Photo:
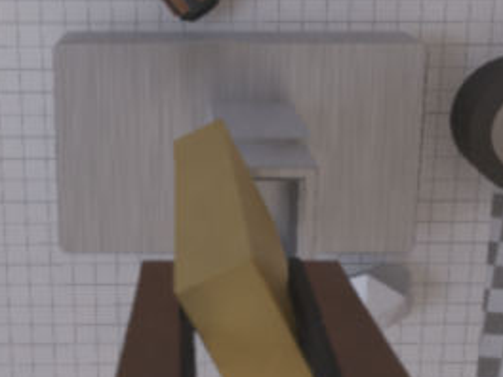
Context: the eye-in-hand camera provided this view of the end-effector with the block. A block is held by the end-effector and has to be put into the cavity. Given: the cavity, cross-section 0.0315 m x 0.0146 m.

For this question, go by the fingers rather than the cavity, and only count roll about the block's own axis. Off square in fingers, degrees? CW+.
-27°

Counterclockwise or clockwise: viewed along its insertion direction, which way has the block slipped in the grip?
It has slipped counterclockwise in the grip.

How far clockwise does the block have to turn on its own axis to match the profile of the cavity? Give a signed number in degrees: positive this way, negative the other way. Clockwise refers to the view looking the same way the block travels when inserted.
+27

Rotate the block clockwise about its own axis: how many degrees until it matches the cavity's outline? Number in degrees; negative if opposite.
+27

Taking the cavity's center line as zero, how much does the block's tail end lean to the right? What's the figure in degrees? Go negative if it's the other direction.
0

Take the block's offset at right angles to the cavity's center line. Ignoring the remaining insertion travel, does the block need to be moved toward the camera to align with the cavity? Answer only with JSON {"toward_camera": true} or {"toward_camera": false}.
{"toward_camera": false}

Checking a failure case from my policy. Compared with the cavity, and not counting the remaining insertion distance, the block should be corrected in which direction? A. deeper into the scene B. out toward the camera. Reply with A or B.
A
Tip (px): (224, 180)
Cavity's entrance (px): (270, 239)
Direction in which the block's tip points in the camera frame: [0.00, -0.23, 0.97]
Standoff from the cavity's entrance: 8 mm
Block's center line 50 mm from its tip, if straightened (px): (239, 266)
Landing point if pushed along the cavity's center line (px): (222, 170)
